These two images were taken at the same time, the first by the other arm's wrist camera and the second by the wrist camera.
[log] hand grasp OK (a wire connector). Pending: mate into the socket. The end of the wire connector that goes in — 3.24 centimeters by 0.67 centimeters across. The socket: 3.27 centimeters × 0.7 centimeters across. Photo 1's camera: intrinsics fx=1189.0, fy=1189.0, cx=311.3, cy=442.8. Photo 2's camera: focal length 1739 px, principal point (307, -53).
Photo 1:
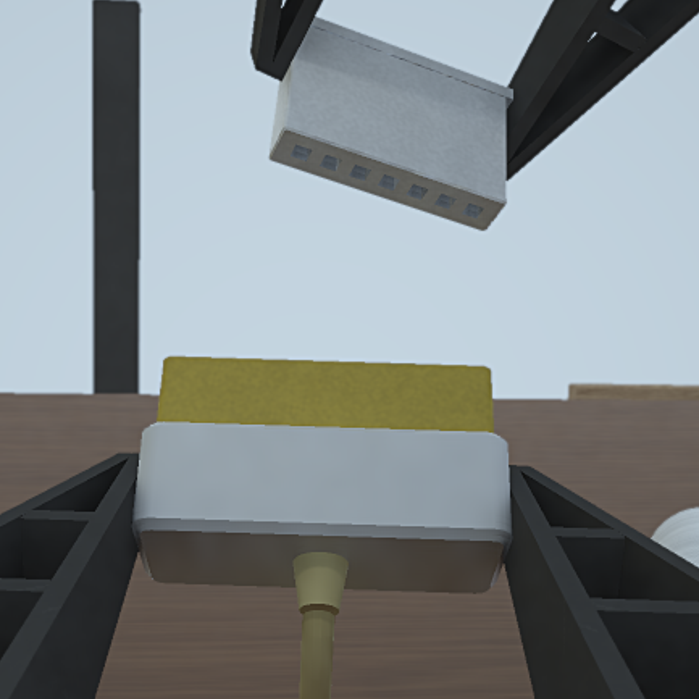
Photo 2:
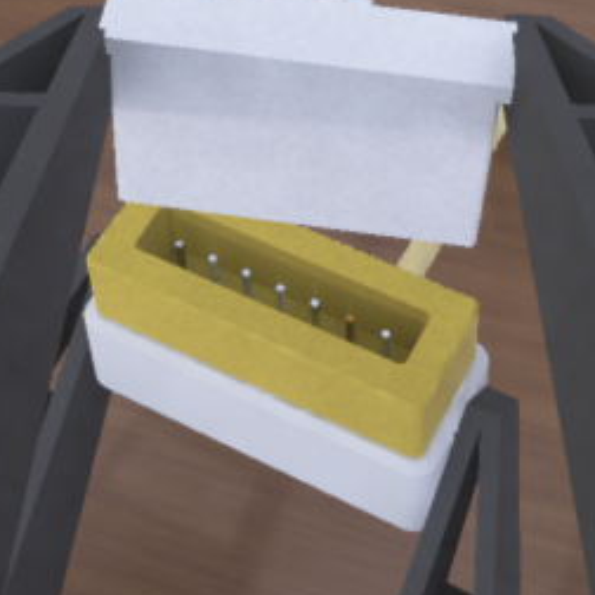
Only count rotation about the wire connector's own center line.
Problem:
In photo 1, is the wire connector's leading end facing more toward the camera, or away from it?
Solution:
Toward

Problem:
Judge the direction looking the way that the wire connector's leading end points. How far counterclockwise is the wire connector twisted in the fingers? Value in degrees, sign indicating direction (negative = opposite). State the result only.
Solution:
-7

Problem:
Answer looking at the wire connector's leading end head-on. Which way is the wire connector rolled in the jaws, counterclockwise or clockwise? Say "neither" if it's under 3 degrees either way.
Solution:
Counterclockwise
